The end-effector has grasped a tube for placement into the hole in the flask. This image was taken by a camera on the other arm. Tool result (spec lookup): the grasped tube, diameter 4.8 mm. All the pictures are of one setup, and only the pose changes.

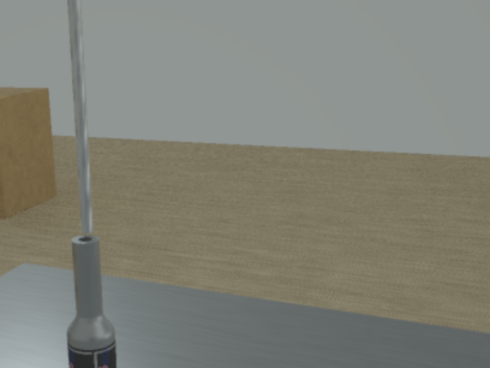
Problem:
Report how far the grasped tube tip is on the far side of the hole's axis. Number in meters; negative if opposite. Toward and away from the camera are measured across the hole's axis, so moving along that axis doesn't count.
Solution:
0.009
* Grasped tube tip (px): (87, 231)
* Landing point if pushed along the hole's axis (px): (87, 232)

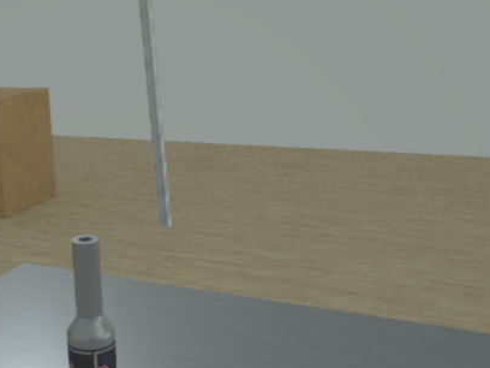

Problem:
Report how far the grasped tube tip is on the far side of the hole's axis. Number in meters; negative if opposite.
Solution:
0.013
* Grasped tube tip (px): (165, 225)
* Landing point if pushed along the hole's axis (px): (165, 226)

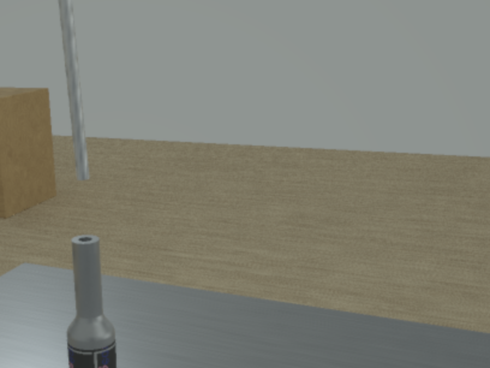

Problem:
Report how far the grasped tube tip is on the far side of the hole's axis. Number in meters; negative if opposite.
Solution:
0.001
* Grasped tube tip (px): (83, 178)
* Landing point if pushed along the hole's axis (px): (86, 238)

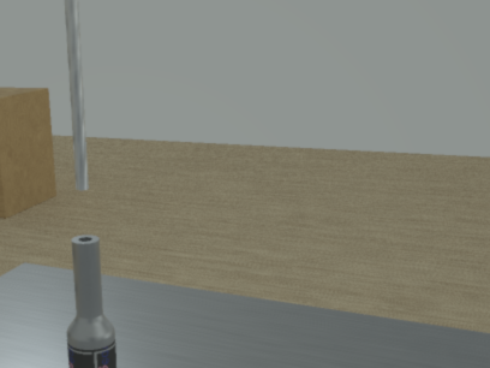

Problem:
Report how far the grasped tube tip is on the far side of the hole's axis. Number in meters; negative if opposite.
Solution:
0.000
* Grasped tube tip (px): (82, 188)
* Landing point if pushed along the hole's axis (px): (85, 239)

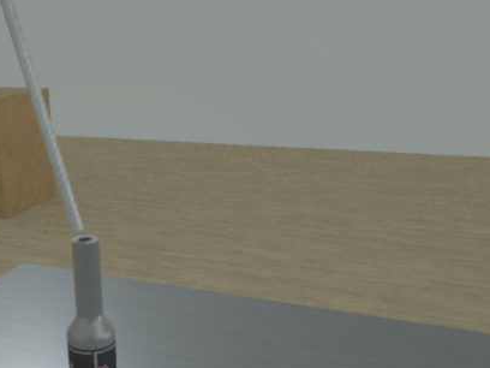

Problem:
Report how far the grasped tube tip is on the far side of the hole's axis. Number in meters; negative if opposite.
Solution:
0.002
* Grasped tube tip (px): (78, 230)
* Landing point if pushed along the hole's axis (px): (78, 238)

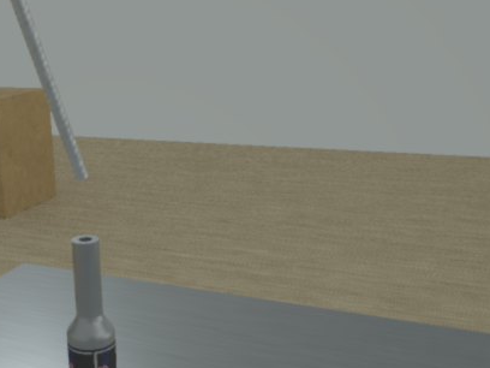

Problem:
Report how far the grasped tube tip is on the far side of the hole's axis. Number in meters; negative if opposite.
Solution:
0.002
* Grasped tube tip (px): (81, 176)
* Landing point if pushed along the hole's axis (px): (85, 237)

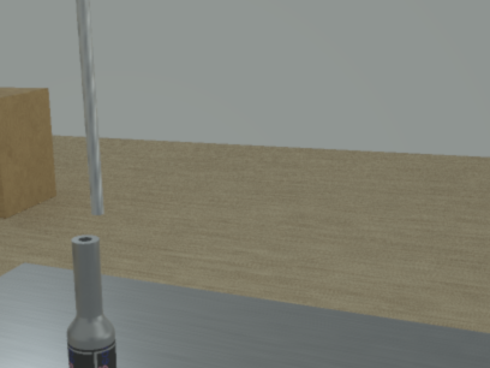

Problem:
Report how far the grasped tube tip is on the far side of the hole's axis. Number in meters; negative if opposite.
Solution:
-0.001
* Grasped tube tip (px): (97, 213)
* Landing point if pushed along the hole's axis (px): (99, 239)
